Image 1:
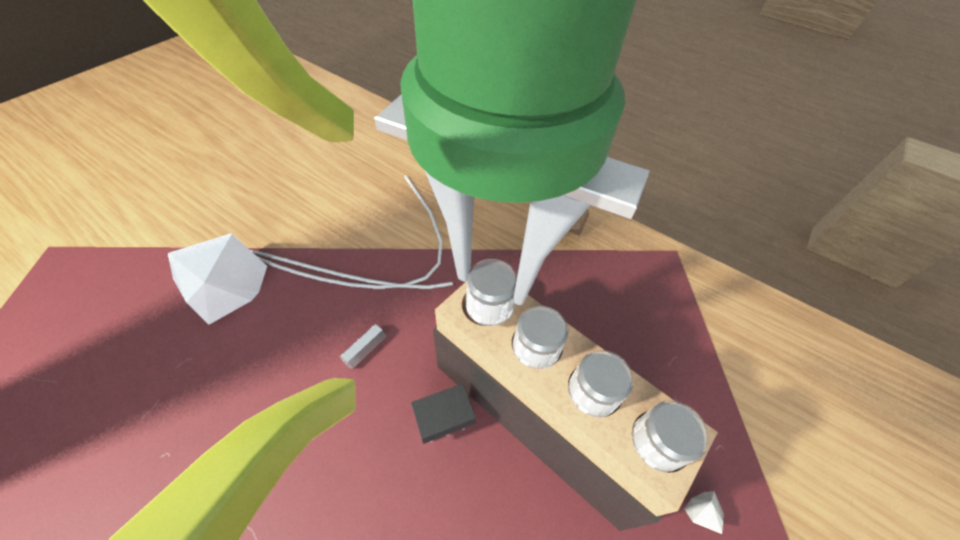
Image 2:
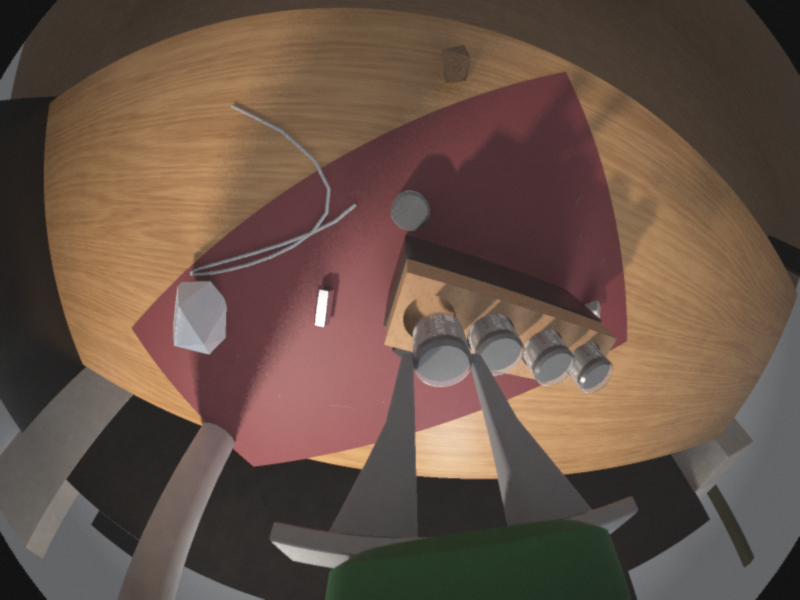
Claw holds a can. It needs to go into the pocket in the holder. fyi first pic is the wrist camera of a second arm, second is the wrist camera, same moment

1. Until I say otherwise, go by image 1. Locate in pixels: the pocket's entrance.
(485,304)

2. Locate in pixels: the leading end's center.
(489,307)

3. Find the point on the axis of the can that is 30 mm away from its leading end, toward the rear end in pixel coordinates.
(492,279)

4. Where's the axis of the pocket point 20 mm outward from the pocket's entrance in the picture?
(487,286)

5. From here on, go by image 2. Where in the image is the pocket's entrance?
(429,319)

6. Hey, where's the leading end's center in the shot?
(437,332)

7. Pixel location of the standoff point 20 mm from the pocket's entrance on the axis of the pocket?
(432,338)

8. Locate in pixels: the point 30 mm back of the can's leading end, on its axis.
(443,365)

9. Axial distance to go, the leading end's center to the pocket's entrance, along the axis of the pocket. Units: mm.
6.6 mm

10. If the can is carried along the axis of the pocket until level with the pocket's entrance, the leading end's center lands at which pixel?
(436,326)

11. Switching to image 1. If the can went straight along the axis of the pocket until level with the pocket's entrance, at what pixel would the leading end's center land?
(489,312)

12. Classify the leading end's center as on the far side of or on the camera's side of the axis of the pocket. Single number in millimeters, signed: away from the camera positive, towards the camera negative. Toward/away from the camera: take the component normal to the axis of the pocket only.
-5.8

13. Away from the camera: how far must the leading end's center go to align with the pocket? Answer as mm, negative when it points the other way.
+5.8

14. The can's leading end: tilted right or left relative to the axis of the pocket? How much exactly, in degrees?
0.0°

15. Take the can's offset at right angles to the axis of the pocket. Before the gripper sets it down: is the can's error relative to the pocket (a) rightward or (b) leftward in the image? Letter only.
a

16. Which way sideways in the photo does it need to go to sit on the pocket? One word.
left

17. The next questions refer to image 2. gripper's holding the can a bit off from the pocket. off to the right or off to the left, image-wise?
to the right
